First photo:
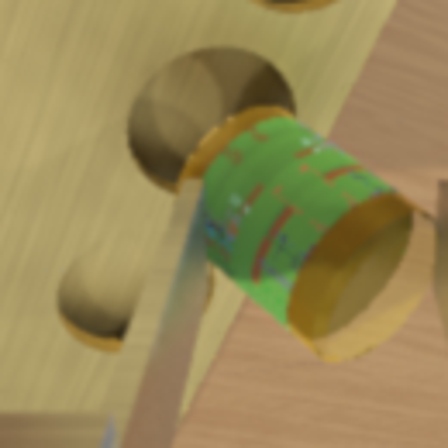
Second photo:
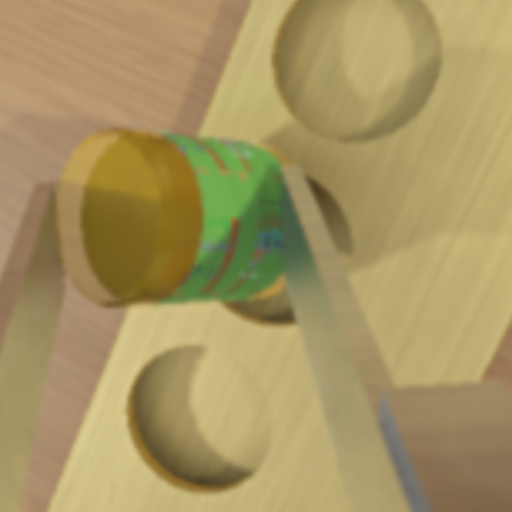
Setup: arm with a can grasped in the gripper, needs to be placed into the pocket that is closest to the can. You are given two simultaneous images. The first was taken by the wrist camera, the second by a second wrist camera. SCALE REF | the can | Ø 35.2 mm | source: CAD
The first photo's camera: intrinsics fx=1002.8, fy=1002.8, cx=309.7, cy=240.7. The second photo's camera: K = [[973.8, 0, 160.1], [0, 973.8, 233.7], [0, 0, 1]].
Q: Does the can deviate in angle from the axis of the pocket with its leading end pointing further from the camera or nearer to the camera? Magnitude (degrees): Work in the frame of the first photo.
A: 15.3° nearer
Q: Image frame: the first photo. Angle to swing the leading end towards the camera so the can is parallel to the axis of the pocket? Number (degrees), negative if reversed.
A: -15.3
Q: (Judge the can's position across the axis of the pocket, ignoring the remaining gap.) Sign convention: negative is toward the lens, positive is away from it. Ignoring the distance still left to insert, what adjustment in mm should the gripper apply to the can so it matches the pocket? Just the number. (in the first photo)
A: -7.5
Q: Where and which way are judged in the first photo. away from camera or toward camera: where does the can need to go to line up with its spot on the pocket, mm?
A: toward camera, 7.5 mm
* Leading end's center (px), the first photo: [233, 174]
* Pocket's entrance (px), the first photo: [213, 126]
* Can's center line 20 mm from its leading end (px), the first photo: [295, 223]
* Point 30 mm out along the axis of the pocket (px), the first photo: [251, 202]
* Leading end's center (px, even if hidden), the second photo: [254, 221]
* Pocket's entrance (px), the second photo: [272, 247]
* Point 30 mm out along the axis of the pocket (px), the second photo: [239, 266]
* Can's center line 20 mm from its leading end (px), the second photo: [194, 219]
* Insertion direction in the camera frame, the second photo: [0.33, -0.11, 0.94]
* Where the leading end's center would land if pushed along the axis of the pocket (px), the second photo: [263, 217]
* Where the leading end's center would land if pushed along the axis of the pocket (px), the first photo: [223, 153]
